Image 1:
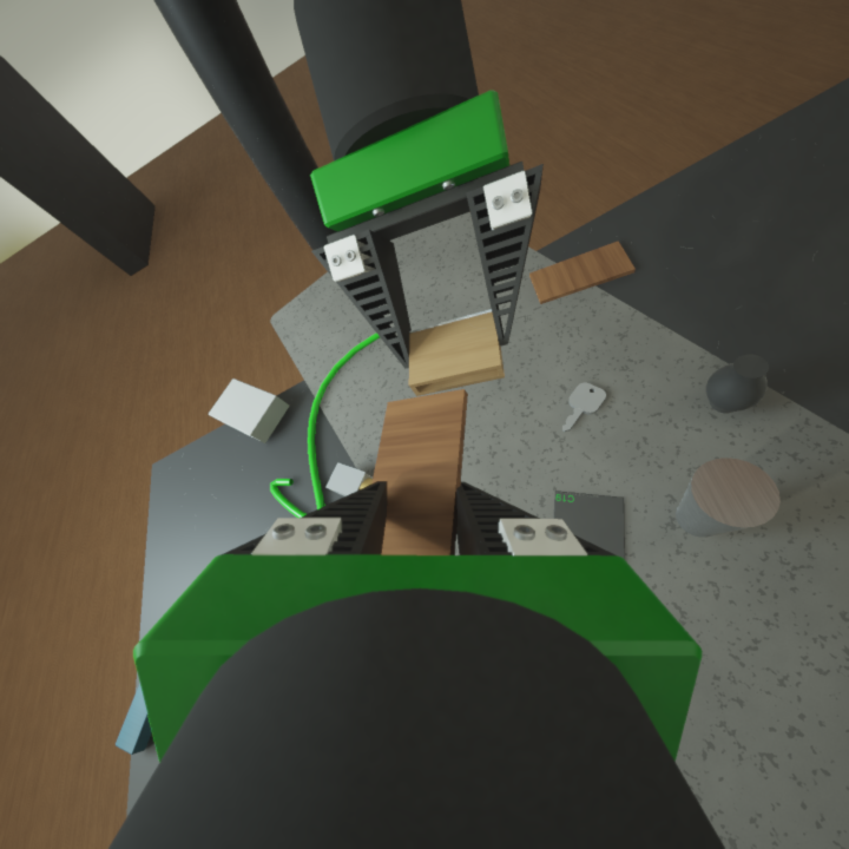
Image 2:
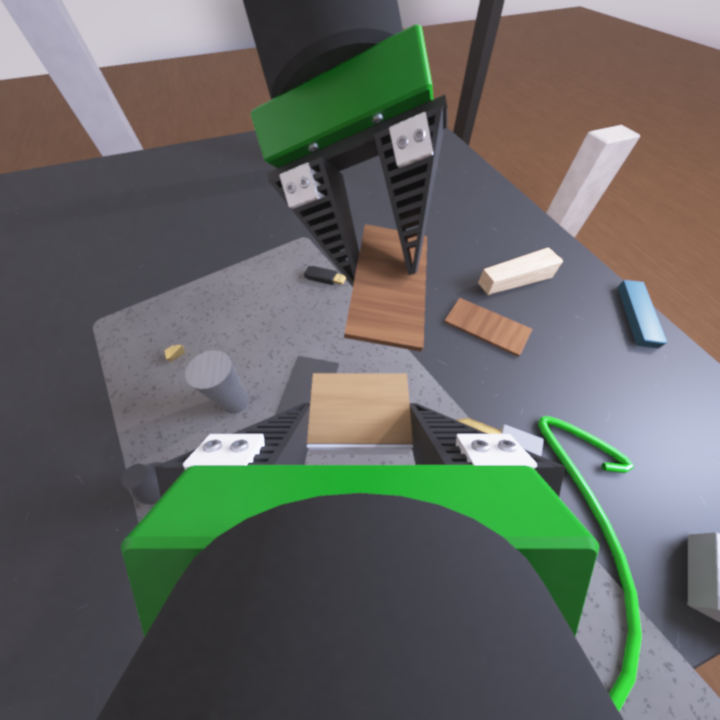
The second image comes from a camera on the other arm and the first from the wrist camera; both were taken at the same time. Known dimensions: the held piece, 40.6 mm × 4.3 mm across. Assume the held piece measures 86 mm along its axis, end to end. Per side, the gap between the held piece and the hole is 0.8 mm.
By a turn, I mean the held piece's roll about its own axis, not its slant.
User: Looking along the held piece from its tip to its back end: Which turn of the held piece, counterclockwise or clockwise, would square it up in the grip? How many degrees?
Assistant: counterclockwise, 28.6°
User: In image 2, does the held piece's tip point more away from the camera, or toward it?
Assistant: toward
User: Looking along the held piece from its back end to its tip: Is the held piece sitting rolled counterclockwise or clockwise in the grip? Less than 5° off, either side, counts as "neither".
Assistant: counterclockwise
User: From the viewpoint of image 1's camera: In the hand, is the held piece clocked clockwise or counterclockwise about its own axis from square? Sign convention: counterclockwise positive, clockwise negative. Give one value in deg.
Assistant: +28.6
